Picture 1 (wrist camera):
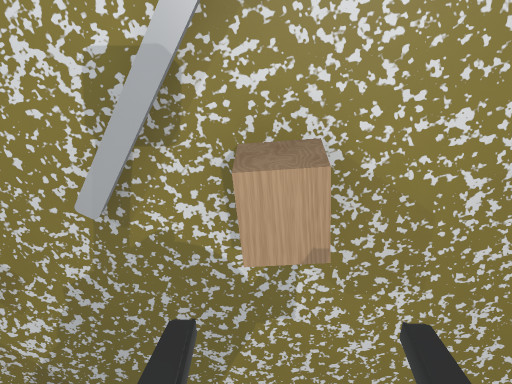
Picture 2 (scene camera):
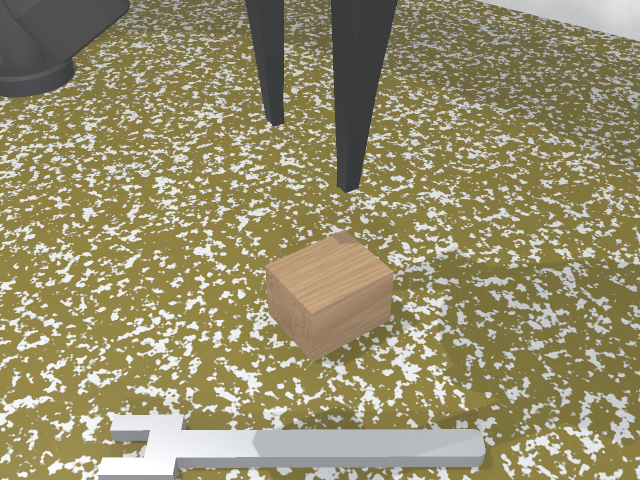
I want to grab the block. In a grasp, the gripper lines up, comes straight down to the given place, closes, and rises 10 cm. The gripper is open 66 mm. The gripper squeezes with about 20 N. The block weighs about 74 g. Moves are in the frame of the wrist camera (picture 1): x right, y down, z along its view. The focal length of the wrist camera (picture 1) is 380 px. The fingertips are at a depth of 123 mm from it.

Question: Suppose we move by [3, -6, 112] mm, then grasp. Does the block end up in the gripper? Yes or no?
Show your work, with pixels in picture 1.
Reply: Open fingertips: [229, 252] and [336, 253]
Their height above the table: 24 mm
Way in: clear.
The fingers overlap it by 17 mm from their tips.
They meet a corner or a slope.
That's too steep for friction to hold.
Answer: No
